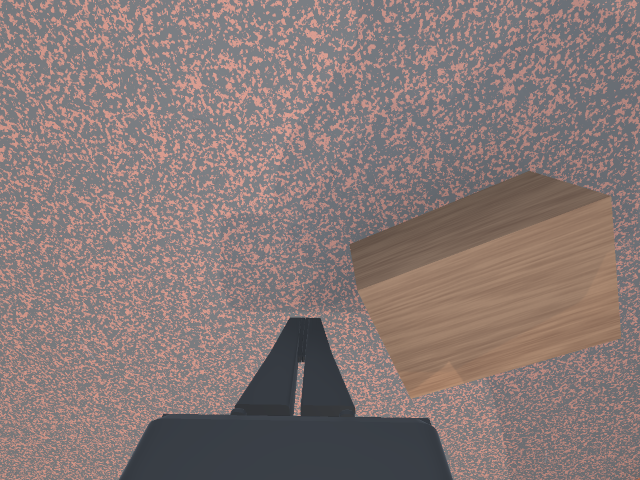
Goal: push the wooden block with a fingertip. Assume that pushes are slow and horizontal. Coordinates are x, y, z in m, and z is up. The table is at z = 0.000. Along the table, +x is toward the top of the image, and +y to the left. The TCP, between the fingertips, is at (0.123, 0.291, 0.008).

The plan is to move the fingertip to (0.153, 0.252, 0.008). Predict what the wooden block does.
It slides, and turns clockwise by about 15° (seen from above).

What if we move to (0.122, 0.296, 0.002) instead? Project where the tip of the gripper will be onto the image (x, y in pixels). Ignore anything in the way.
(296, 314)

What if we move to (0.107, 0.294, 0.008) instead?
(299, 343)
